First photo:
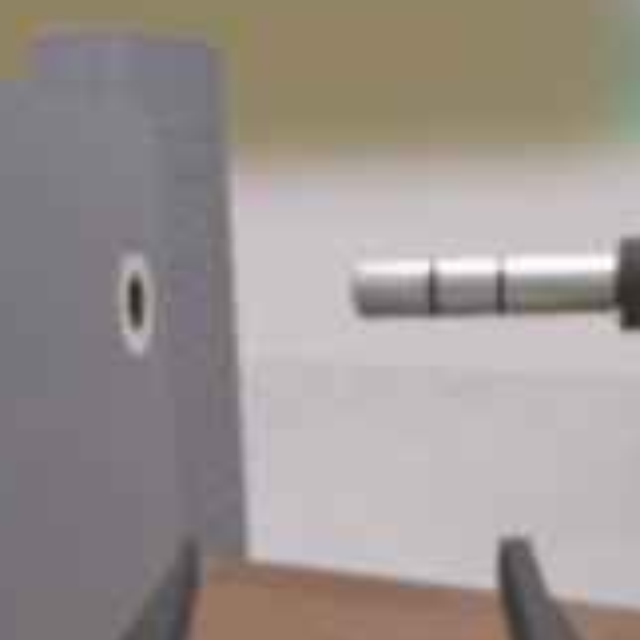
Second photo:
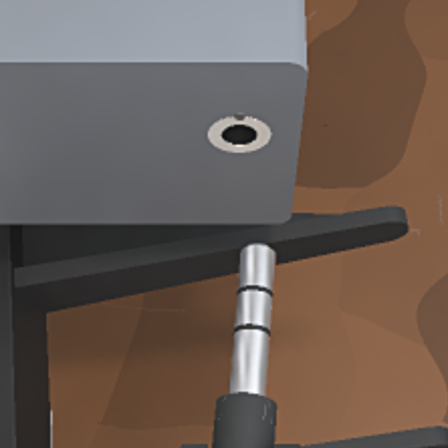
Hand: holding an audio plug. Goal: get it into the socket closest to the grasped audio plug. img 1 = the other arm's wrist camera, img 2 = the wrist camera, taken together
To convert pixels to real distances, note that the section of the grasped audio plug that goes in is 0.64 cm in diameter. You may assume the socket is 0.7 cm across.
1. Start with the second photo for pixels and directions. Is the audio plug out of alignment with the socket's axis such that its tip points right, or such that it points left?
right
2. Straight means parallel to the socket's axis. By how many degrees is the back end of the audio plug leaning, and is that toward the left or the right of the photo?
5°, toward the left.
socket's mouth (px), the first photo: (136, 302)
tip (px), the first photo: (353, 292)
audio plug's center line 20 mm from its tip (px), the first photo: (528, 287)
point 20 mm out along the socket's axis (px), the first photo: (307, 298)
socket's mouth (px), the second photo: (239, 134)
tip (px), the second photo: (258, 249)
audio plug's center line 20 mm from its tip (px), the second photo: (250, 349)
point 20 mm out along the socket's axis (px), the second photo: (240, 225)
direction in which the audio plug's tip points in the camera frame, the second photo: [0.08, -0.90, 0.43]
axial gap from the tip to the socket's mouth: 25.0 mm
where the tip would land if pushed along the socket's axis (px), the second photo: (256, 134)
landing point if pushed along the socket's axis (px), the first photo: (144, 296)
